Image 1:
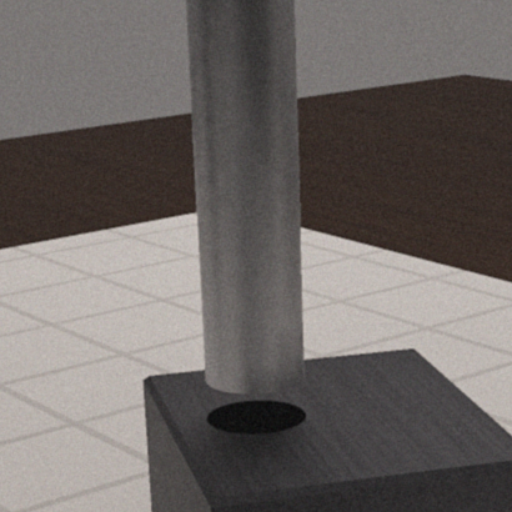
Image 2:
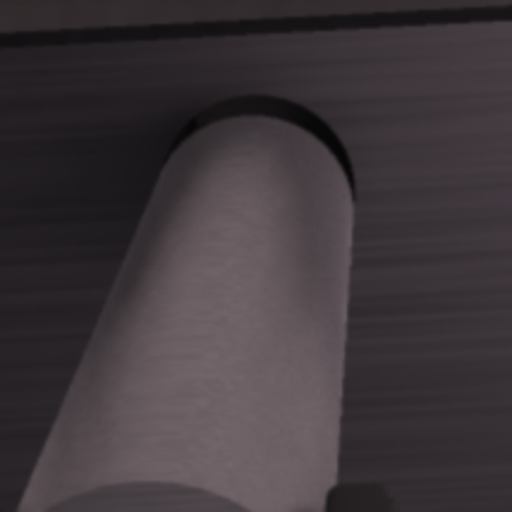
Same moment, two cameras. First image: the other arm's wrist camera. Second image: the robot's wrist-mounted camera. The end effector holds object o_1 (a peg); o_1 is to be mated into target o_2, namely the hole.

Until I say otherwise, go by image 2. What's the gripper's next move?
It's lined up and straight, so slide it straight in.
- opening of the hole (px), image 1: (256, 416)
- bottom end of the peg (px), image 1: (255, 377)
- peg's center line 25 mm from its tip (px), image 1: (250, 268)
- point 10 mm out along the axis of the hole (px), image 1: (254, 374)
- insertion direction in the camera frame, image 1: [0.02, 0.93, 0.37]
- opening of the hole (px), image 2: (258, 189)
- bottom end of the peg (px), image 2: (253, 212)
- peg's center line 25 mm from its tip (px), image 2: (236, 284)
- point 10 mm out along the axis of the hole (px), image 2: (252, 213)
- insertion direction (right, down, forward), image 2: [-0.03, -0.28, 0.96]
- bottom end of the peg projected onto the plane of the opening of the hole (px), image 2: (259, 189)
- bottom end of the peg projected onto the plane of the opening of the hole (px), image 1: (256, 416)
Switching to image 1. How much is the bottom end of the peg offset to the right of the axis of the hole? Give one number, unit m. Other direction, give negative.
0.0000
